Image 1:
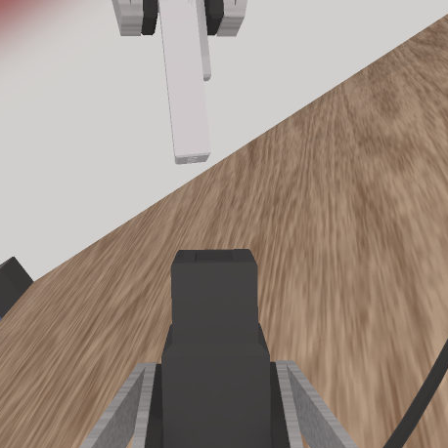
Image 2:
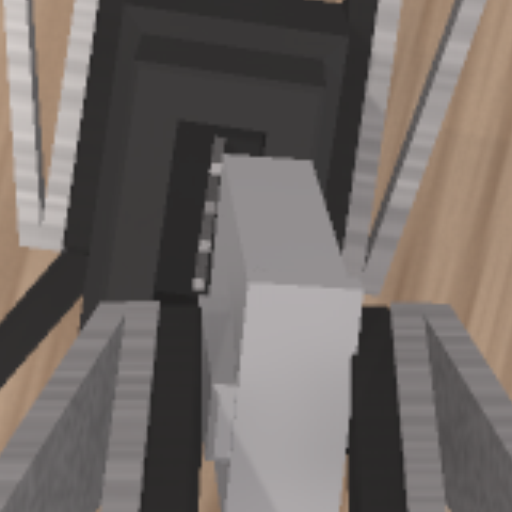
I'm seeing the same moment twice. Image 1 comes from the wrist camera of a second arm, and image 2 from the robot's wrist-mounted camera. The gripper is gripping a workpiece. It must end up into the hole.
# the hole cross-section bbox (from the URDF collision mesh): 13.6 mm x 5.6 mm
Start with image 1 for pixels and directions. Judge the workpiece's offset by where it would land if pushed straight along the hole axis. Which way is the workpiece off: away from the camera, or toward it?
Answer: toward

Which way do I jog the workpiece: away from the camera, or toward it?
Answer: away

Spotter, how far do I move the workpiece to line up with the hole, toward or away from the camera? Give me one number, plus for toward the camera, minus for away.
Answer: -1.7 mm

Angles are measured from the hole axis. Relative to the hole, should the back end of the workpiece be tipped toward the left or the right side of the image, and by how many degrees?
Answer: Toward the right side, 5 degrees

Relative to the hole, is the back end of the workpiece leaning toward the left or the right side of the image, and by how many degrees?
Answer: Toward the left side, 5 degrees

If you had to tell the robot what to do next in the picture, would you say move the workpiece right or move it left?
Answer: I'd say move it right.

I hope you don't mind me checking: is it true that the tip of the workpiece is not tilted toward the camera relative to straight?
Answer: No

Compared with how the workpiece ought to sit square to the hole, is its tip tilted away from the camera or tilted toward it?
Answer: Toward it
